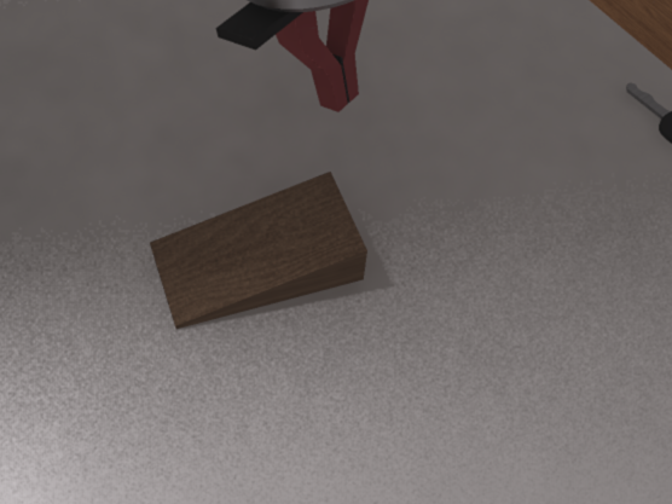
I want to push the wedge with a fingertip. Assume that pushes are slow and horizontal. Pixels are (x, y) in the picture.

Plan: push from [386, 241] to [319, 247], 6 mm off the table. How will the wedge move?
It slides along with almost no turn.

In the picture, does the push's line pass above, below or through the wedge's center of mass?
Through it

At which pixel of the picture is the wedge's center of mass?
[280, 246]

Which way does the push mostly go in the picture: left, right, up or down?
left
